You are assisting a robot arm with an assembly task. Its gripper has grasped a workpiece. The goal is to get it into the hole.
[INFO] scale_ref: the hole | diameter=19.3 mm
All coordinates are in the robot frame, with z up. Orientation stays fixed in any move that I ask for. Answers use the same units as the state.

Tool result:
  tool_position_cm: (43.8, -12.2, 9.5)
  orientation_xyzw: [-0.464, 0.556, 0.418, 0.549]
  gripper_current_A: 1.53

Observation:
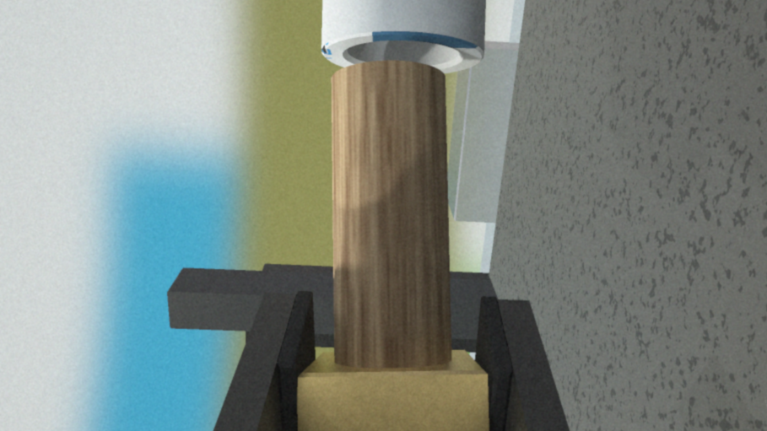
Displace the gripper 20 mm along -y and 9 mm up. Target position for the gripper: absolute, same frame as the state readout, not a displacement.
(43.8, -14.2, 10.4)
